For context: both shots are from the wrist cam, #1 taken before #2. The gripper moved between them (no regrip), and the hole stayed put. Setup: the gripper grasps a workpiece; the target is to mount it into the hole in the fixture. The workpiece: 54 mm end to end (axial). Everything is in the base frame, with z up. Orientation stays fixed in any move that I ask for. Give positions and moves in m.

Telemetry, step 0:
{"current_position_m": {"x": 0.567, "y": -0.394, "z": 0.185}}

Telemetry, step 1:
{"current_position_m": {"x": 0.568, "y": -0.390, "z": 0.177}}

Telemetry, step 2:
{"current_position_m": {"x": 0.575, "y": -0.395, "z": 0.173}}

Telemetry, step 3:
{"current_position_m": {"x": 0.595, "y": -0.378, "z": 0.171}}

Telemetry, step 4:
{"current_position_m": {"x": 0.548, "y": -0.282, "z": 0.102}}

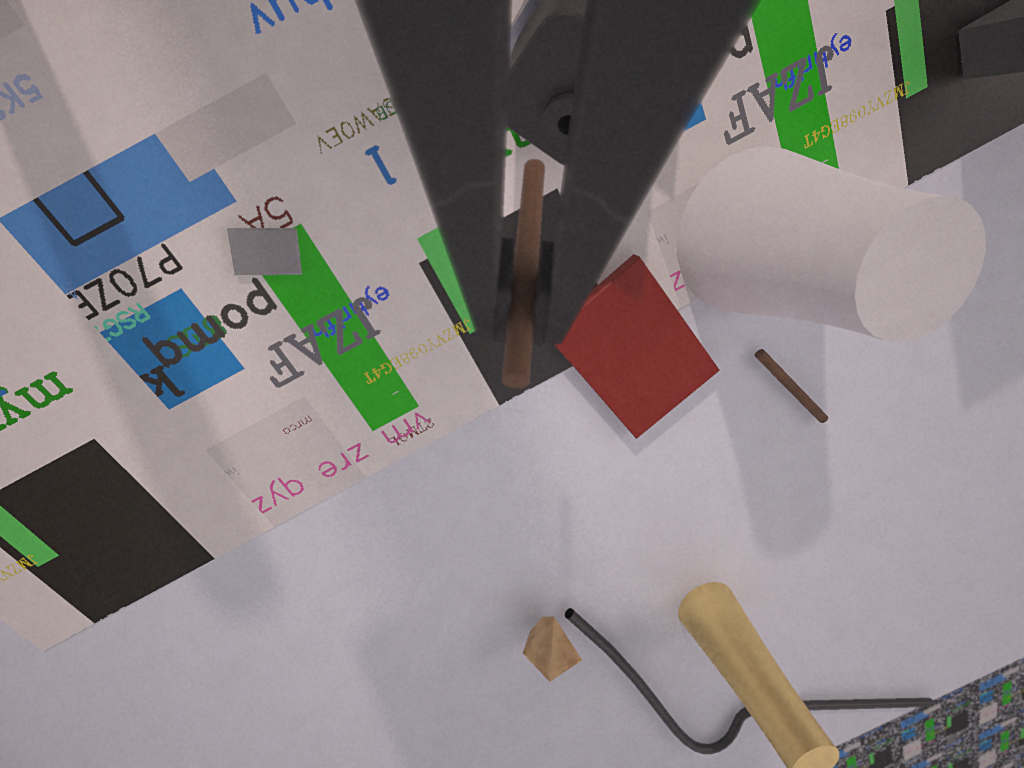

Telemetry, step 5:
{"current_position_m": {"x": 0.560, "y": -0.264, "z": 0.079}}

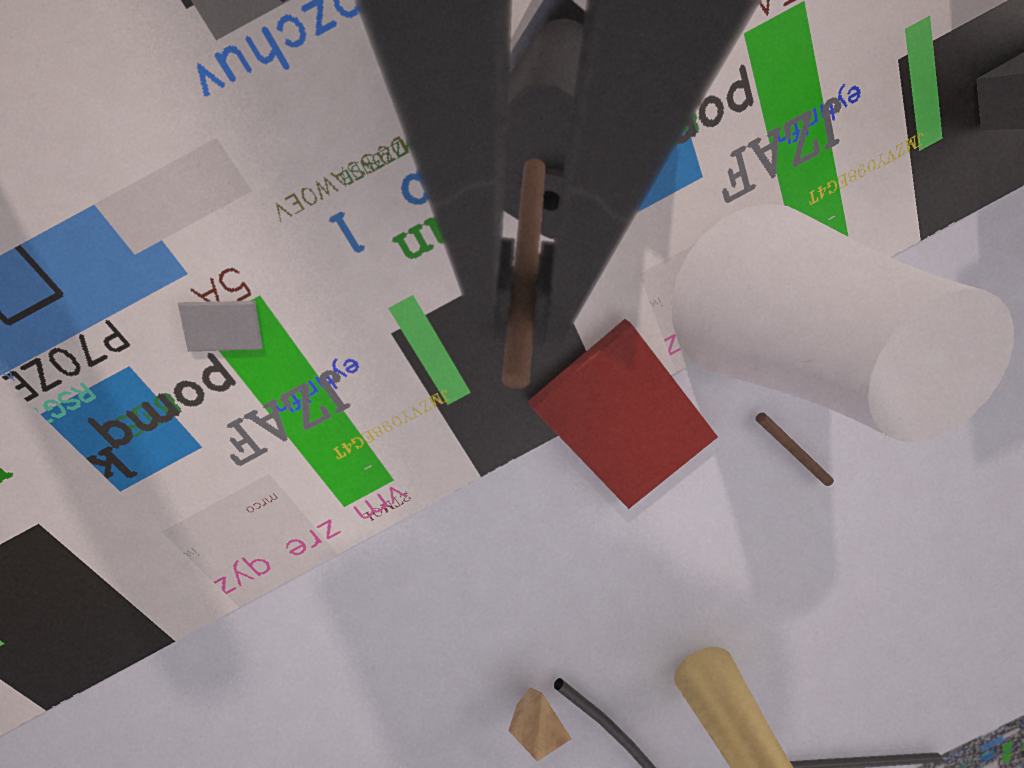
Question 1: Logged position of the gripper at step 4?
{"x": 0.548, "y": -0.282, "z": 0.102}
